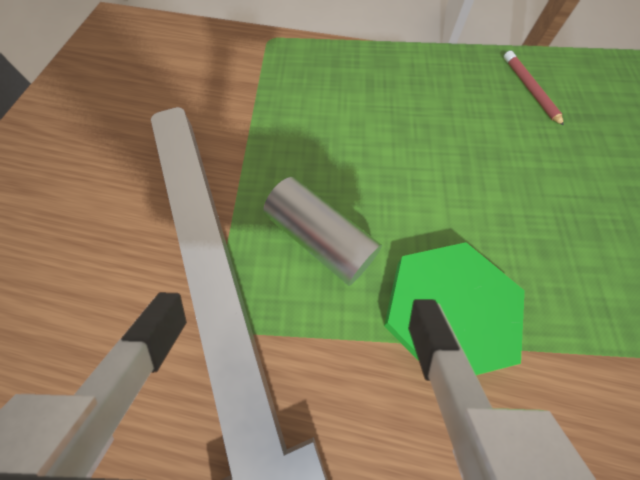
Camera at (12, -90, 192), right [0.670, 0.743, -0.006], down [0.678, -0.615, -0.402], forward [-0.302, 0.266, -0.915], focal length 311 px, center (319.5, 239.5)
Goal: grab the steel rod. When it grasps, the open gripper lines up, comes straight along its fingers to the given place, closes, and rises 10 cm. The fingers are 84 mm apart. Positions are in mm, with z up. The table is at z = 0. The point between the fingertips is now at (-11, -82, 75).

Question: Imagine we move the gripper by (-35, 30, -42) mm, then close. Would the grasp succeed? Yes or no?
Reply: No

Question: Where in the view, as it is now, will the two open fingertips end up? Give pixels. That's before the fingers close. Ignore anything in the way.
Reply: (226, 239) and (378, 243)
